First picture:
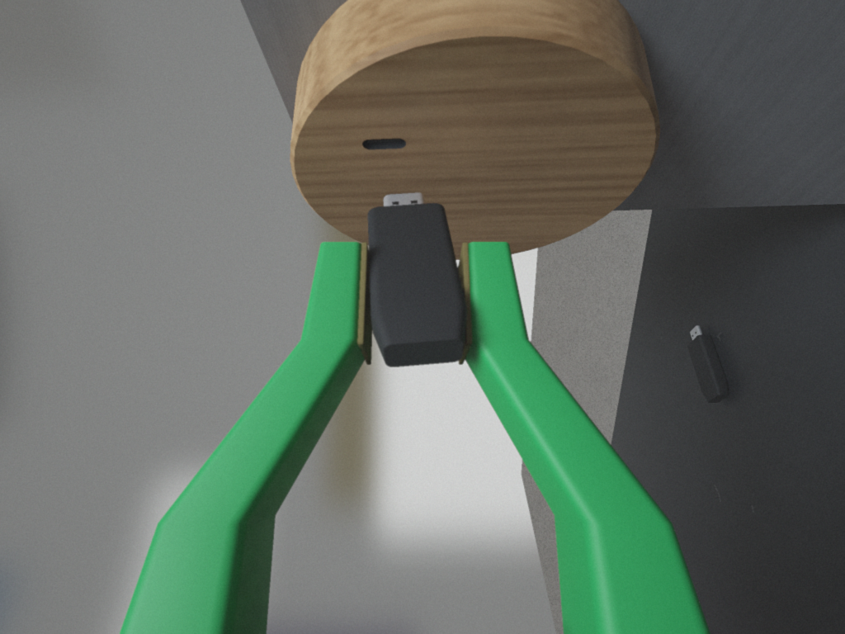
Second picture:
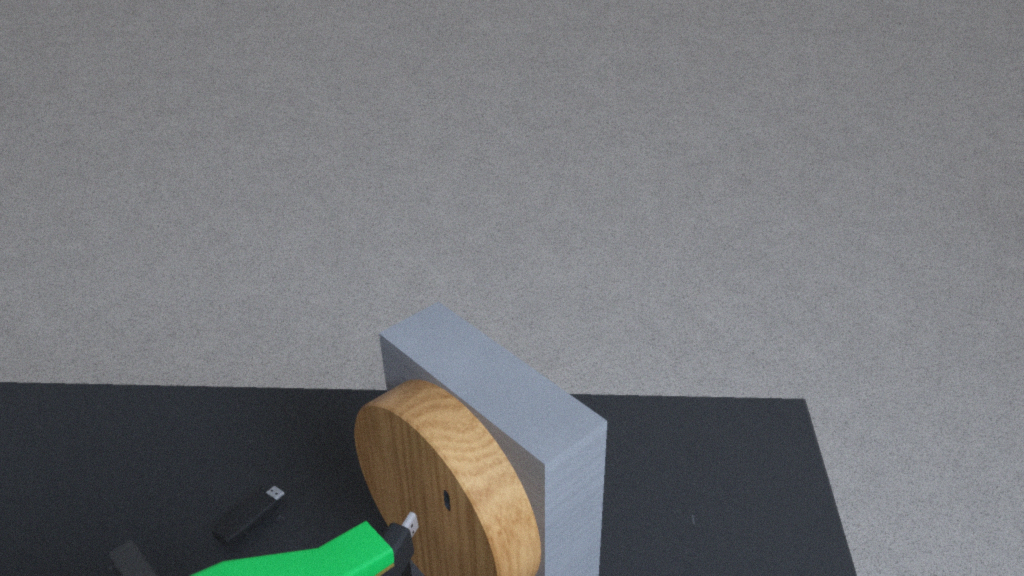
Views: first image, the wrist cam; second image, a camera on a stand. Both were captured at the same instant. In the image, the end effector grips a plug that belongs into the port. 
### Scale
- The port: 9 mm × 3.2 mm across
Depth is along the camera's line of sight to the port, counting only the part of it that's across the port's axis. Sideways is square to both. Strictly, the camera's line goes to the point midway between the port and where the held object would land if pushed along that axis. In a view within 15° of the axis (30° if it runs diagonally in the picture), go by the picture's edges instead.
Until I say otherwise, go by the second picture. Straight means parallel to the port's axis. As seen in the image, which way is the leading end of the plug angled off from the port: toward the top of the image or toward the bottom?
top
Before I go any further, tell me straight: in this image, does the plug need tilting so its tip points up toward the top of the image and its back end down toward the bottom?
No
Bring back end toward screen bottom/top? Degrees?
Toward screen top, 22°
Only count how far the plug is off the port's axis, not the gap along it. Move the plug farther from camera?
No
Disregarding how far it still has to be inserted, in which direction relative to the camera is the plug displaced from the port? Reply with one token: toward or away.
away
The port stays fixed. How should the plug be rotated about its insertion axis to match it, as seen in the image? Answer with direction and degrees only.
counterclockwise 3 degrees
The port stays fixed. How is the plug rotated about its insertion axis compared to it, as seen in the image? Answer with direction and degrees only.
clockwise 3 degrees
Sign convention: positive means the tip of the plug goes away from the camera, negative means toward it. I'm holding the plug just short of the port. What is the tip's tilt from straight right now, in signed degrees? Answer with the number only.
8
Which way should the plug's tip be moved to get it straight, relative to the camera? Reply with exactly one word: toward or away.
toward
